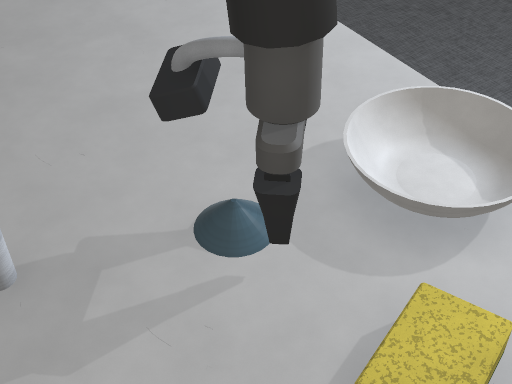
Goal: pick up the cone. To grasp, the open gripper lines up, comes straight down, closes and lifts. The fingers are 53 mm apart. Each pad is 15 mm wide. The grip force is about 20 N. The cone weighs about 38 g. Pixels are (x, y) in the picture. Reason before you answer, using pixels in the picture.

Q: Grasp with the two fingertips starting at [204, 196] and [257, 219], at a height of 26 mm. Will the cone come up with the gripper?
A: Way in: clear.
The fingers overlap it by 5 mm from their tips.
They meet a corner or a slope.
That's too steep for friction to hold.
Answer: No.
